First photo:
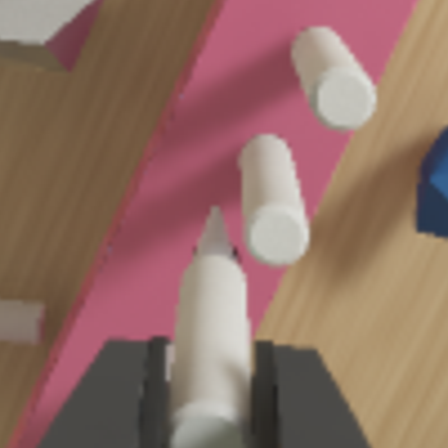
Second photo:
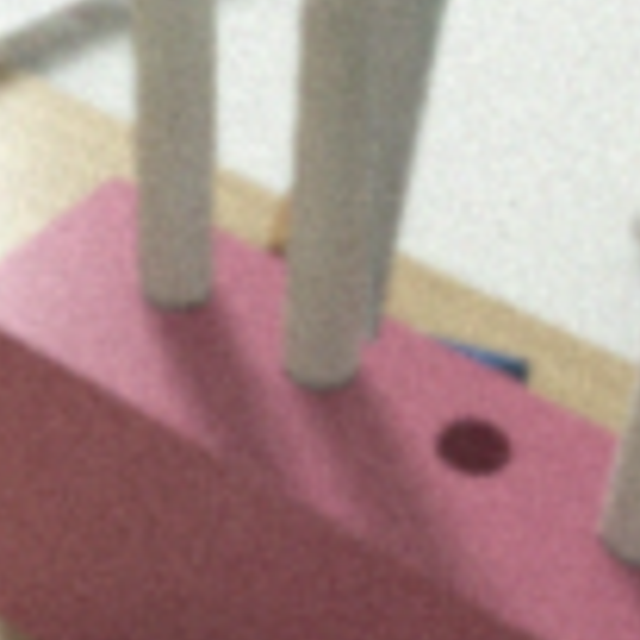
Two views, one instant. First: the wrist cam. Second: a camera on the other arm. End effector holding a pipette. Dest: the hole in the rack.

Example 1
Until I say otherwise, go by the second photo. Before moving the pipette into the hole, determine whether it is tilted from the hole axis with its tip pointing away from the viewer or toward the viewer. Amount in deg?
0°

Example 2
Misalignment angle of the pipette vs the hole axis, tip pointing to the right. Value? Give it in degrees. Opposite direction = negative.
0

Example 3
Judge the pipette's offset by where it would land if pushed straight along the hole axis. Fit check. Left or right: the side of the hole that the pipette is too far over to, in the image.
Left

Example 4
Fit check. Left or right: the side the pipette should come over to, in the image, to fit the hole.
Right
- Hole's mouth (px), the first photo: (215, 262)
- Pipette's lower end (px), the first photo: (215, 210)
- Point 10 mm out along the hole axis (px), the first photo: (215, 277)
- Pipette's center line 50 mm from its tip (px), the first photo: (213, 291)
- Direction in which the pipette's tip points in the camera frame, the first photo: [0.03, -0.14, 0.99]
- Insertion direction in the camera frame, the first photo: [0.03, -0.14, 0.99]
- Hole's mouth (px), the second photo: (474, 447)
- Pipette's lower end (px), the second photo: (371, 338)
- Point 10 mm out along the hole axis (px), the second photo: (484, 384)
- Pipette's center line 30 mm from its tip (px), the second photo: (395, 111)
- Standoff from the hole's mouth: 14 mm
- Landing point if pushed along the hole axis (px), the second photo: (362, 426)
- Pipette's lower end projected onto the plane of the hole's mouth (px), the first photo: (216, 193)
